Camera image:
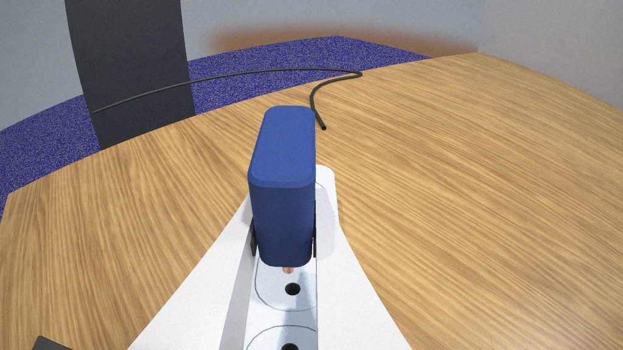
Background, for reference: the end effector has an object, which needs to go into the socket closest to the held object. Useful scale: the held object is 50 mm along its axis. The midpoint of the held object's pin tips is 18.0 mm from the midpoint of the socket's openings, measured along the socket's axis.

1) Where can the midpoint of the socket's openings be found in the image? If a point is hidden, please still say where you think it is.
(293, 270)
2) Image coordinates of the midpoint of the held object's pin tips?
(289, 249)
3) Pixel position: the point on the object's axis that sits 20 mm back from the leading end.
(288, 212)
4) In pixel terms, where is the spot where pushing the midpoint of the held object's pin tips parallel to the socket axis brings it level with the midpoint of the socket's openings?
(291, 276)
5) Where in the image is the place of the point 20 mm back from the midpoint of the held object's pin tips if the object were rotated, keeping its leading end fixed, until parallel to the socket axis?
(286, 210)
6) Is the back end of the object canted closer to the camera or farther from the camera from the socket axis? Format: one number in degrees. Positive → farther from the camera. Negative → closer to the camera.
-3.1
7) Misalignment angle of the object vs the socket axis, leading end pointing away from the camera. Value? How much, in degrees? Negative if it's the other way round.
3.1
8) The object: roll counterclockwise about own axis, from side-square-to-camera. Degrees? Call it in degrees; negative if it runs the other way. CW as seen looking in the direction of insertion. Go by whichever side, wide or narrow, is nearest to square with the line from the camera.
-4.9
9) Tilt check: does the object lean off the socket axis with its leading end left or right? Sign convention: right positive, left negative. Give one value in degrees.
-1.1
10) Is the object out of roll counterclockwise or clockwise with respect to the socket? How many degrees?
0.0°
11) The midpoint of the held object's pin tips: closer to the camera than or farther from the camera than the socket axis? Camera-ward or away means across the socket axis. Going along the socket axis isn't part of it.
Closer
